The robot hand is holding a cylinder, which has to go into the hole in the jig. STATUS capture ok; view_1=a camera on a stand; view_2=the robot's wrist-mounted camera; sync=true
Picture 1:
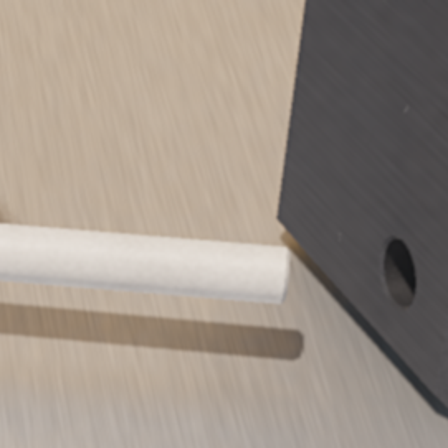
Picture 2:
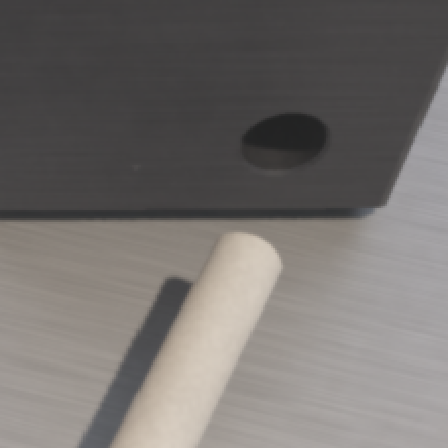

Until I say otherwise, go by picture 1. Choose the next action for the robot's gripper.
Tilt the cylinder's tail end 14 degrees toward the bottom of the picture and 23 degrees to the near side, pivoting on its leading end. Shift the cylinder 2.0 mm toward the bottom of the picture and 4.5 mm to the near side. Then slide it straight in.
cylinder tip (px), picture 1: [287, 275]
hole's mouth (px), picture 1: [397, 273]
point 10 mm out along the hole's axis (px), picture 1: [330, 284]
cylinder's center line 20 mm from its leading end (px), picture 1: [136, 263]
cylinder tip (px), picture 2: [249, 254]
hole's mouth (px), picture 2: [283, 145]
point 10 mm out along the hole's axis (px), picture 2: [292, 219]
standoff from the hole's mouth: 13.9 mm
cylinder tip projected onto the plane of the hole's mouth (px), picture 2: [238, 151]
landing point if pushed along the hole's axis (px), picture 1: [379, 261]
